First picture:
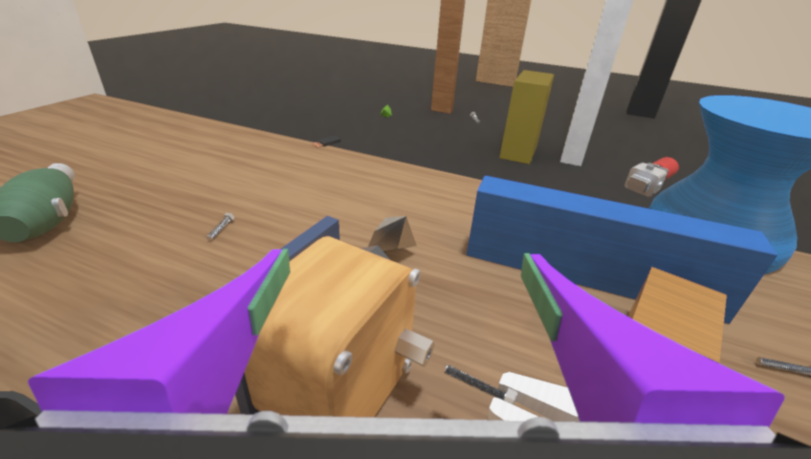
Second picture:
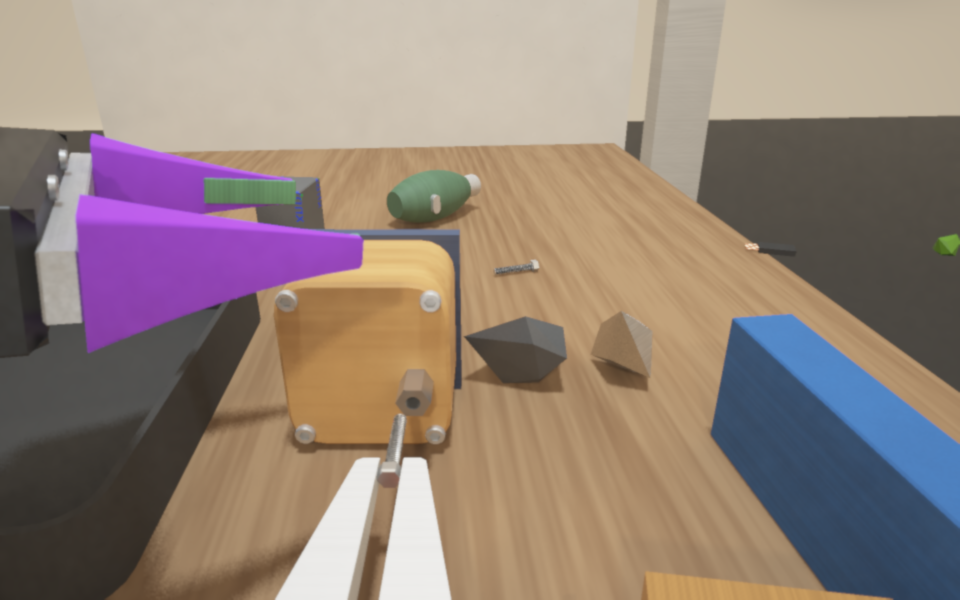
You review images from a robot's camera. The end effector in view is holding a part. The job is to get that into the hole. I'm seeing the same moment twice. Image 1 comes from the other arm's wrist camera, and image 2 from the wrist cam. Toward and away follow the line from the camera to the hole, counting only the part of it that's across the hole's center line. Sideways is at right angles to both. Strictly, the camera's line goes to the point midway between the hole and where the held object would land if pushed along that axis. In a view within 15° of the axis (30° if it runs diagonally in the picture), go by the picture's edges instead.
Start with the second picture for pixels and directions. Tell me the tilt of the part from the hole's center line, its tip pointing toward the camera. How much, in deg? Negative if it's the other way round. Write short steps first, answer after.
Tip at (400, 419)
20 mm back along its center line: (392, 463)
If it were straight, that would be at (391, 463)
The difference has a component of 0.6 px away from the camera
At about 2.94 px/mm, that's 0.6 / 2.94 = 0.2 mm
Its tail end leans asin(0.2 / 20) = 1° that way, so its tip points toward the camera
So: 1

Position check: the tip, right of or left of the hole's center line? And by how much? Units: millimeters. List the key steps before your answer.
Tip at (400, 419), hole at (412, 403)
Gap along the axis ≈ 8.6 mm
Pushed straight in, it lands at (403, 402)
Its miss has a component of 9.3 px left
Scale that way ≈ 3.24 px/mm
Offset = 9.3 / 3.24 = 2.9 mm
So: Left, 2.9 mm

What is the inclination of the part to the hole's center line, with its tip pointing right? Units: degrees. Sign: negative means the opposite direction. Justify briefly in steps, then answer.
Tip at (400, 419)
20 mm back along its center line: (392, 463)
If it were straight, that would be at (391, 463)
The difference has a component of 0.7 px right
At about 3.72 px/mm, that's 0.7 / 3.72 = 0.2 mm
Its tail end leans asin(0.2 / 20) = 1° that way, so its tip points left
So: -1
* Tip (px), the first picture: (446, 368)
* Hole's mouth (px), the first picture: (428, 354)
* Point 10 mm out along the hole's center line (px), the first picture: (452, 365)
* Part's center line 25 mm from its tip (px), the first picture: (511, 400)
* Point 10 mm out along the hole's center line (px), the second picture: (409, 422)
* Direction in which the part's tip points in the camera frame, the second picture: [0.00, -0.44, 0.90]
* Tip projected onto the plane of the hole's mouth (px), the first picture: (425, 358)

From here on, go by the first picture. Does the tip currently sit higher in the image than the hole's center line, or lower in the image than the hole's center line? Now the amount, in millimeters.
Lower, 2.1 mm

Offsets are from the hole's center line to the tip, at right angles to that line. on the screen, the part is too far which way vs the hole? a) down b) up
a
